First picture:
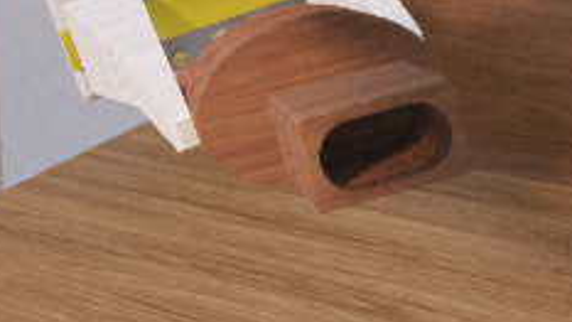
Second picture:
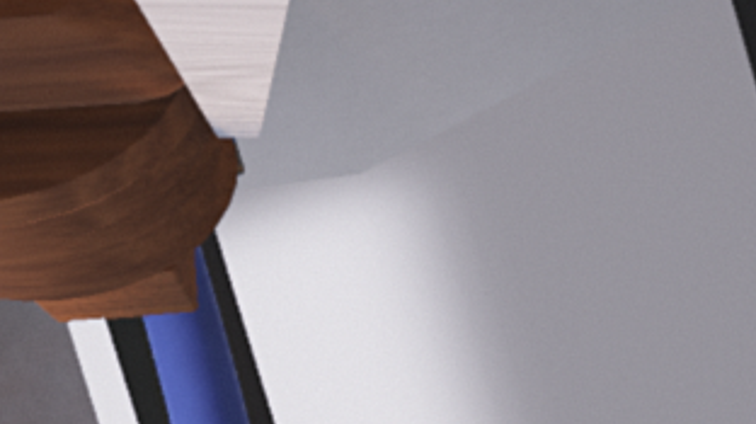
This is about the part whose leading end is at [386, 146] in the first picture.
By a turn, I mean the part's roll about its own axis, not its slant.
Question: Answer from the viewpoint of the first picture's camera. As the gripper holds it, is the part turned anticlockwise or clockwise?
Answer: Clockwise
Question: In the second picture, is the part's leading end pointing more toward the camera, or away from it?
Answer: Away
